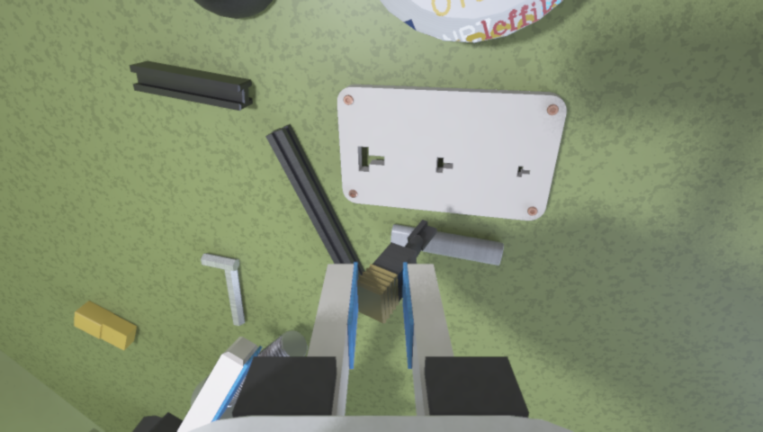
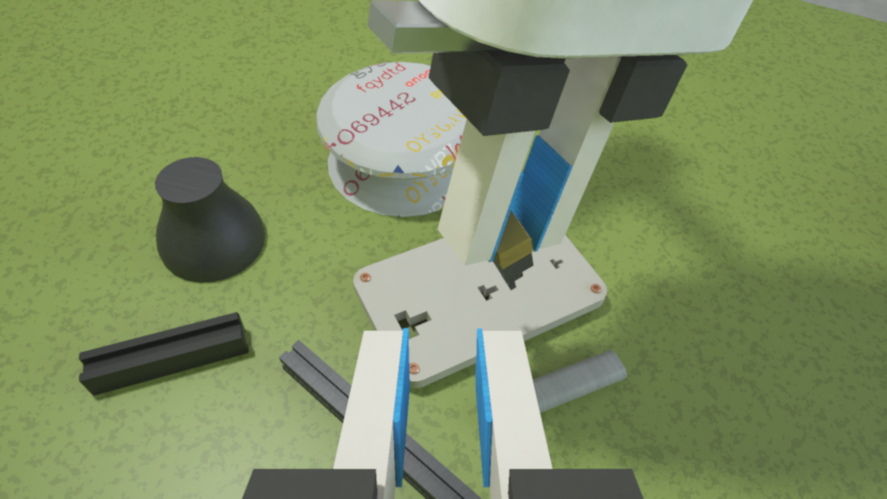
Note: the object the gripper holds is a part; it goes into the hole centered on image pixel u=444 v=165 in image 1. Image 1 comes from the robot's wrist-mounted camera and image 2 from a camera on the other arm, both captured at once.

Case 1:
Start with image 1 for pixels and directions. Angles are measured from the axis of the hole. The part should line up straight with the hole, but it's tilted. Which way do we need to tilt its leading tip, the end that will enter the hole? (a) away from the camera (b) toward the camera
a

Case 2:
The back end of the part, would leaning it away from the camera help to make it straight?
No

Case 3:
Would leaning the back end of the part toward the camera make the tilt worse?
No

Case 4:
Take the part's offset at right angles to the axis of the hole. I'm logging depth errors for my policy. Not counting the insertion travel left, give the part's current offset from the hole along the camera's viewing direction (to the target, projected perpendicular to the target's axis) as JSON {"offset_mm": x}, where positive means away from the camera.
{"offset_mm": 16}

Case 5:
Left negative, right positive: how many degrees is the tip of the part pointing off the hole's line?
18.0°

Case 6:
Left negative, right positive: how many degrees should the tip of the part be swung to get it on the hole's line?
-18.0°
